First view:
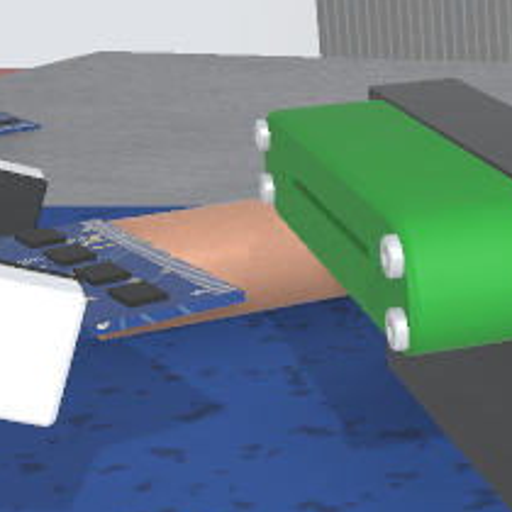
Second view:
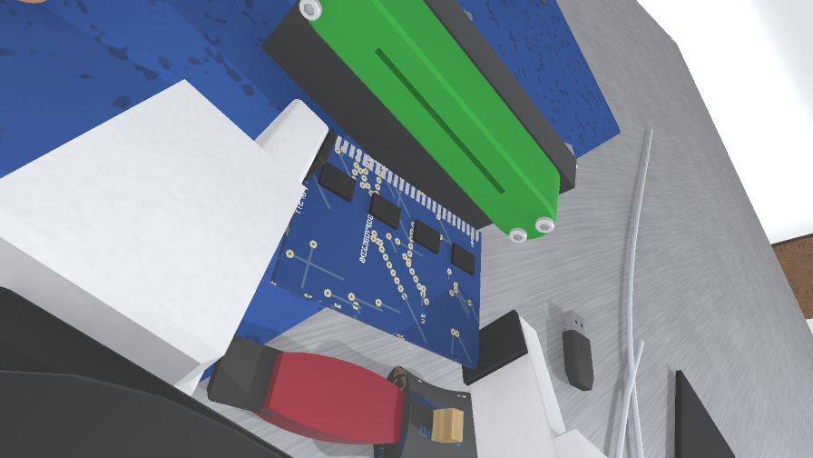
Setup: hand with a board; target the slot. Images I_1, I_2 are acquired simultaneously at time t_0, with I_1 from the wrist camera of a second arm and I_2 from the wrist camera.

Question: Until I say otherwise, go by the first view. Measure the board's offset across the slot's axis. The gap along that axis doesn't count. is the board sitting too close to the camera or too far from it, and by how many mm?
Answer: too far from the camera, 1.5 mm
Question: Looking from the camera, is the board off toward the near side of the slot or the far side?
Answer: Far side
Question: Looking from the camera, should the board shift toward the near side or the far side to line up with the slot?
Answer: Near side
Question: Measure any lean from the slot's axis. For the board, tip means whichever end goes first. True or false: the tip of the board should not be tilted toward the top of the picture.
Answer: True
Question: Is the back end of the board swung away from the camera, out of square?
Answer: No
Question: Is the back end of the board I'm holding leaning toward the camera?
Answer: Yes.
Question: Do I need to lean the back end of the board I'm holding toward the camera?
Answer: No.
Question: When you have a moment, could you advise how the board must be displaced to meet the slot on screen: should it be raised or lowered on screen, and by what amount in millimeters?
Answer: Raised, 3.9 mm
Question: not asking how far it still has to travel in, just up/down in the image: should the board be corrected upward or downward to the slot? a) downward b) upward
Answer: b
